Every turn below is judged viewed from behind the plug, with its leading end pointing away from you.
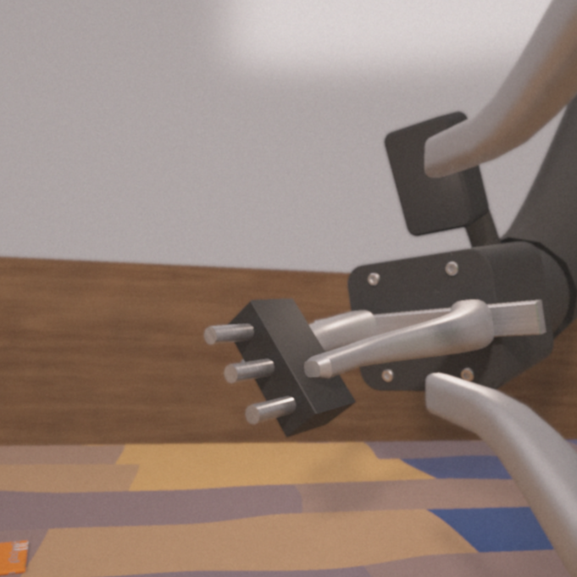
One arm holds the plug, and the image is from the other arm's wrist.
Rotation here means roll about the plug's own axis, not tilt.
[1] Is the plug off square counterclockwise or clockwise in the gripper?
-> Clockwise
